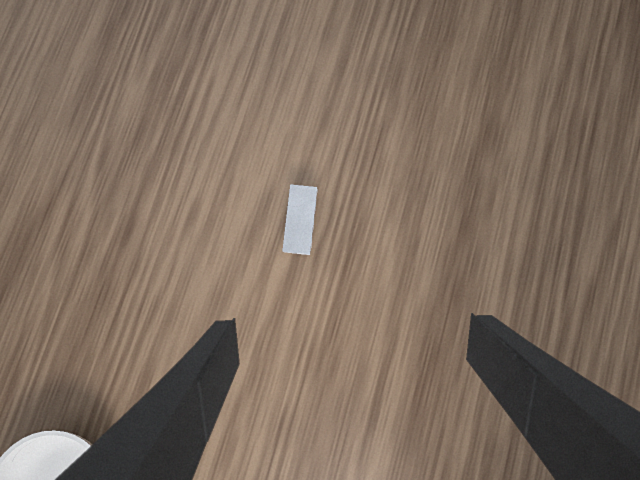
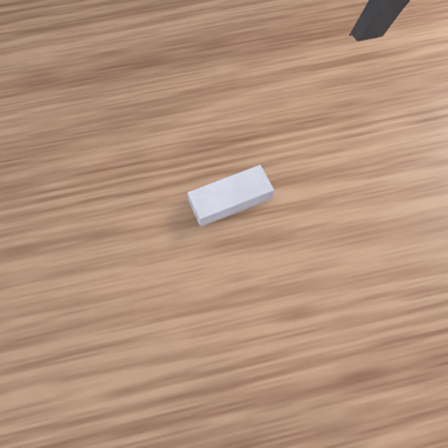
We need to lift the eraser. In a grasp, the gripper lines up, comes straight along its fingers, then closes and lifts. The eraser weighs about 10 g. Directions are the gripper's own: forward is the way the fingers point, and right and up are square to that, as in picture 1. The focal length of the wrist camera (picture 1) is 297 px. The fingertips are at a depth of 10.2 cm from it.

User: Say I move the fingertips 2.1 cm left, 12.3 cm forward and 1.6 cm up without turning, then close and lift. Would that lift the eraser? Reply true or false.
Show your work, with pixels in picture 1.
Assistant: Open fingertips: (251, 226) and (359, 224)
Their height above the table: 2.3 cm
Way in: clear.
Between the pads: nothing. They close 0.9 cm short of it.
Answer: false
